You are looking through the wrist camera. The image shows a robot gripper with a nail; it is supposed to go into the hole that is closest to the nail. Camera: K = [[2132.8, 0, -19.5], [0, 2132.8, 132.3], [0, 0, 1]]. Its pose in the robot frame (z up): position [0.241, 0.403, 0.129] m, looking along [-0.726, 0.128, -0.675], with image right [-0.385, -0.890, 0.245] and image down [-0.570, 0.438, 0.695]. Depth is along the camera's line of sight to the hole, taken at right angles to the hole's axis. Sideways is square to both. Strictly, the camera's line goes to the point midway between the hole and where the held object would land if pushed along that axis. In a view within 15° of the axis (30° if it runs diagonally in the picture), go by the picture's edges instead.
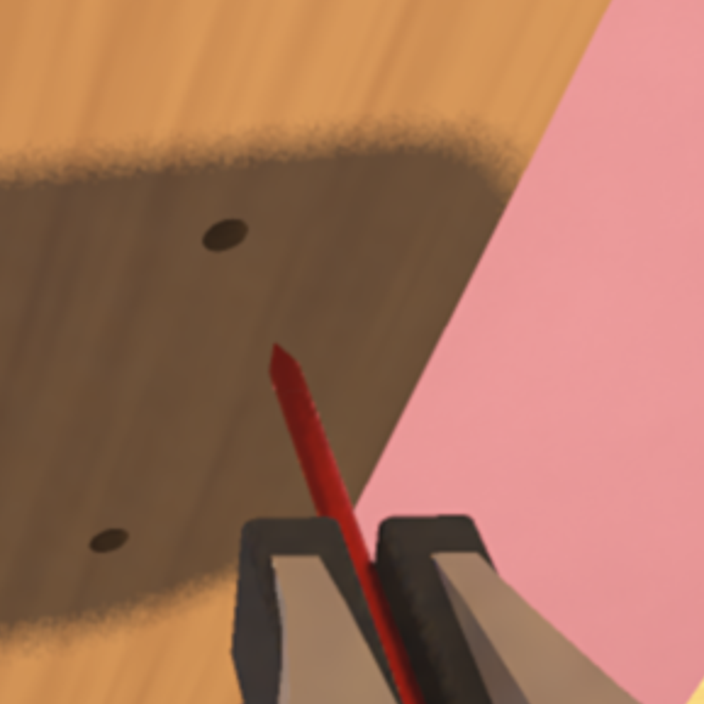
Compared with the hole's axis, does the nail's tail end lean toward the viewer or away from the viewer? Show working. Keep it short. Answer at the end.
If it were straight, the nail would be seen about 56° from end-on
It's seen about 33° from end-on
Its tail end leans 56 - 33 = 23° toward the viewer, so its tip points away from the viewer
Answer: toward

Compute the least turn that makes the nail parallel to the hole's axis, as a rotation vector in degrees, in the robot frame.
[1, -23, 0]

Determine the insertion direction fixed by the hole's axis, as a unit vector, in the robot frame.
[0.00, 0.00, -1.00]

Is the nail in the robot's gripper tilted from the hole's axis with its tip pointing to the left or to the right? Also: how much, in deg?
right, 2 degrees

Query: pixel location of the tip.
(275, 344)

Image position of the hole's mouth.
(225, 235)

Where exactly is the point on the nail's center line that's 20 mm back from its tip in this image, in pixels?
(327, 490)

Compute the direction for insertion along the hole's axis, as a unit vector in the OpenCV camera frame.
[-0.25, -0.70, 0.68]

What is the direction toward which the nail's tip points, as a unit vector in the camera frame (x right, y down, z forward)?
[-0.06, -0.43, 0.90]

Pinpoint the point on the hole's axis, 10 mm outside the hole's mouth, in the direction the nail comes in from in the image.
(265, 325)

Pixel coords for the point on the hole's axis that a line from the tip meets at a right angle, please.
(273, 344)

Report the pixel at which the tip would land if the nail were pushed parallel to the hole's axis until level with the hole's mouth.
(227, 235)
